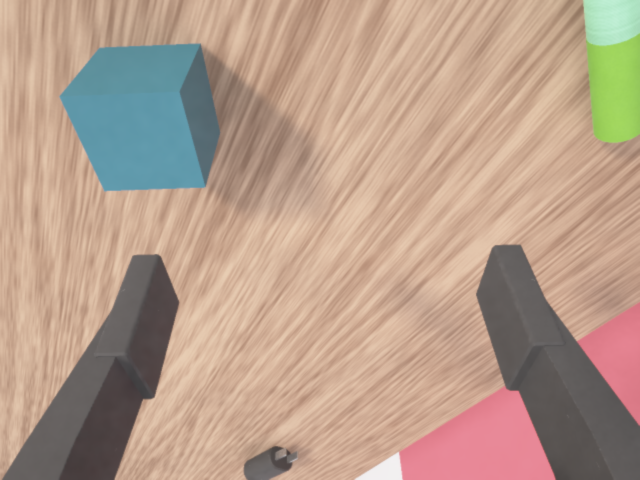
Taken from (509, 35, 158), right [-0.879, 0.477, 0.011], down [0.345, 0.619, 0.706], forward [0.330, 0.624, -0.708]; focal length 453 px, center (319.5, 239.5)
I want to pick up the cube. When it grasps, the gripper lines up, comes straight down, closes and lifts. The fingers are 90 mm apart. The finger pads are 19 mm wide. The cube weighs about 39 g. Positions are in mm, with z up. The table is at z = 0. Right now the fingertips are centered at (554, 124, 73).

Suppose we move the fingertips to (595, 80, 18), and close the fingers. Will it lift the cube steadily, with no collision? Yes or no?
Yes
